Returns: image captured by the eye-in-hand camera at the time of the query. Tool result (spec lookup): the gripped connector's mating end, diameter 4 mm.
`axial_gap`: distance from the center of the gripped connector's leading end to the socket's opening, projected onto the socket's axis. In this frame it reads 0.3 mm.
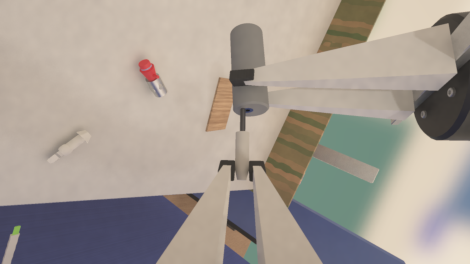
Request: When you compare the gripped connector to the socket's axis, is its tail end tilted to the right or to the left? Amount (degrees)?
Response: 4° left

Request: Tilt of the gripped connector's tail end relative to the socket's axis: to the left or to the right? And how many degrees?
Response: 4° left

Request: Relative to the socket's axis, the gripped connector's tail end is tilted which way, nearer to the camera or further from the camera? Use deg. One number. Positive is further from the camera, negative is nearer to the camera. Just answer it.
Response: +3

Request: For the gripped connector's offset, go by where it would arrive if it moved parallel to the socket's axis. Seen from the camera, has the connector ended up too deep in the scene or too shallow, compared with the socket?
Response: Too shallow

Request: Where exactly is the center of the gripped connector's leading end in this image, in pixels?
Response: [242, 108]

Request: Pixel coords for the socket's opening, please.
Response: [247, 110]

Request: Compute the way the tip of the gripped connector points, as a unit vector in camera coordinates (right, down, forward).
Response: [0.02, -0.97, 0.25]

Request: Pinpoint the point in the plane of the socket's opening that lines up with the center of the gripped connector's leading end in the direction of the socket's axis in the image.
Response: [242, 108]
